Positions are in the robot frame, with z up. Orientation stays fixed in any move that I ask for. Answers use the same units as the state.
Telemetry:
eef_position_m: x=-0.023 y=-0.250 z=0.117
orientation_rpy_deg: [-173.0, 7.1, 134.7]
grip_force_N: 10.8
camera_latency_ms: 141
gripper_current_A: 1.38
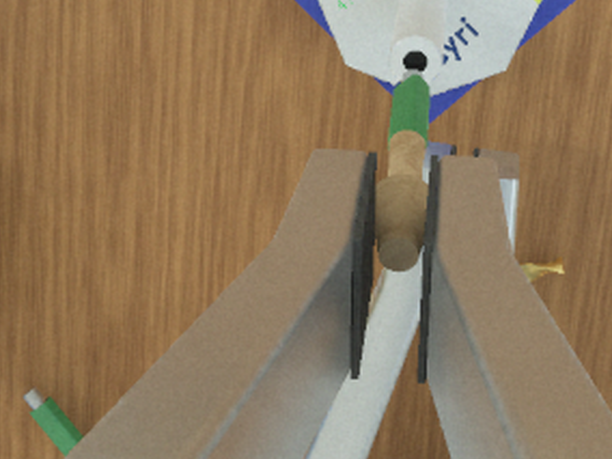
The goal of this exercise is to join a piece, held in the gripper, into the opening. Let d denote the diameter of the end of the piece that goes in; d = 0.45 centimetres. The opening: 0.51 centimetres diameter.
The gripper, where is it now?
x=-0.023 y=-0.250 z=0.117
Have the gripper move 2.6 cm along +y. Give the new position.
x=-0.023 y=-0.224 z=0.117
